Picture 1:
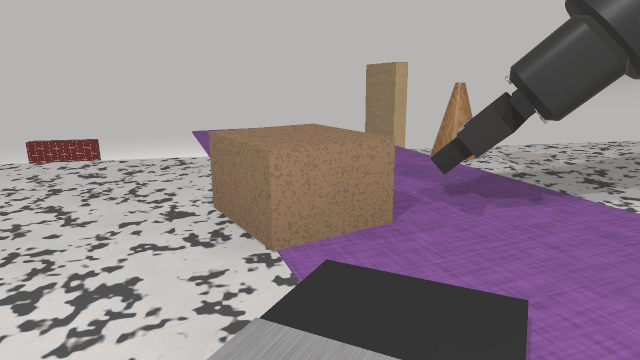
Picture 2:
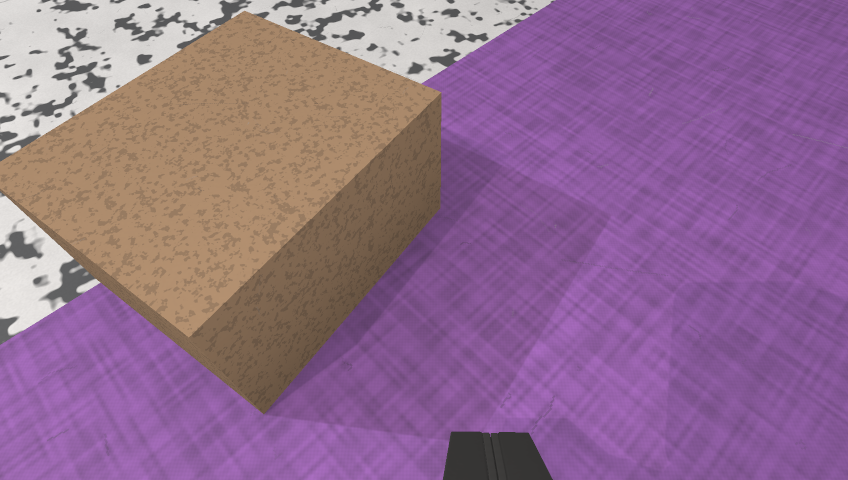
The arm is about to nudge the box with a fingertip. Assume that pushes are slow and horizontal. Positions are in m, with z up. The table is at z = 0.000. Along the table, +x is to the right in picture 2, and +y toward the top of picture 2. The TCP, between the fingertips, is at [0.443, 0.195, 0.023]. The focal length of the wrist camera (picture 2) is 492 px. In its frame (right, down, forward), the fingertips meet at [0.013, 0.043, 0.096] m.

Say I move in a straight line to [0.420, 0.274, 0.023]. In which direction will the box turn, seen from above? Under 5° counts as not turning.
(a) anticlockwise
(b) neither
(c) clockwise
a
